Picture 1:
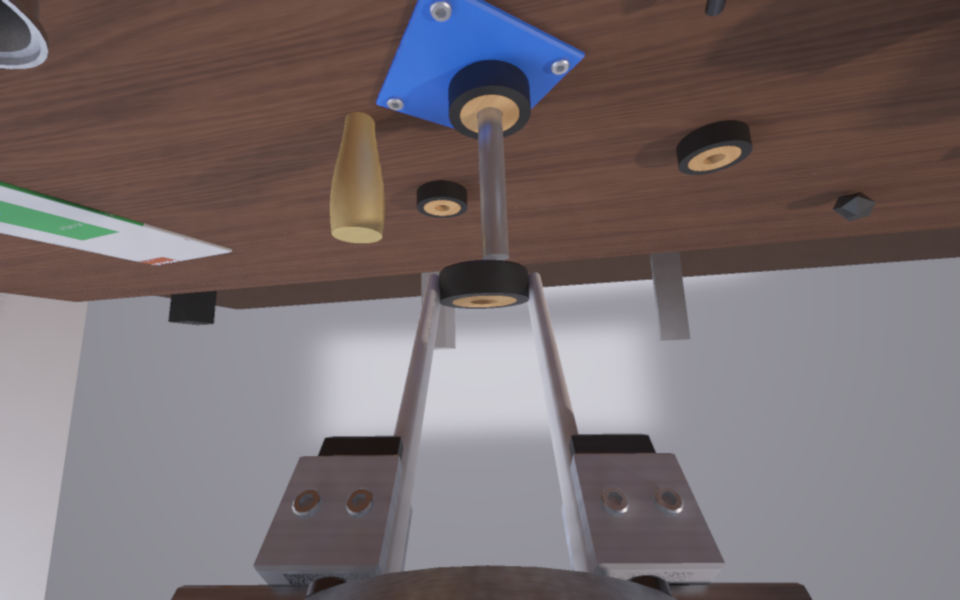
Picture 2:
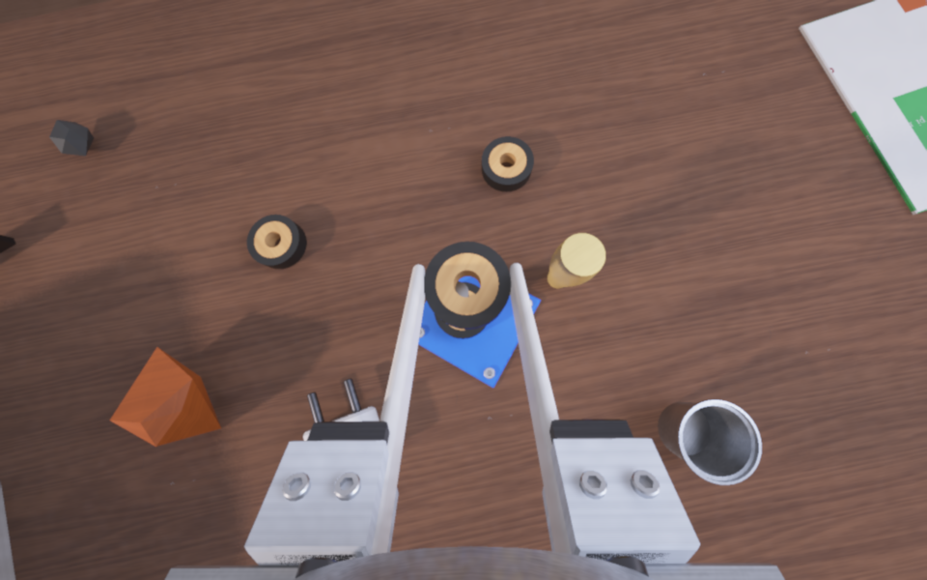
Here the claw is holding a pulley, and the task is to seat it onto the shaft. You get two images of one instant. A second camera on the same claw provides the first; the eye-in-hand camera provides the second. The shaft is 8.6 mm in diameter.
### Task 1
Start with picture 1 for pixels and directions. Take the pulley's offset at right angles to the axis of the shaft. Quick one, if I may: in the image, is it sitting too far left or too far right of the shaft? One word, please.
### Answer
left
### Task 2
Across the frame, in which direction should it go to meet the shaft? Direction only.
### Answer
right
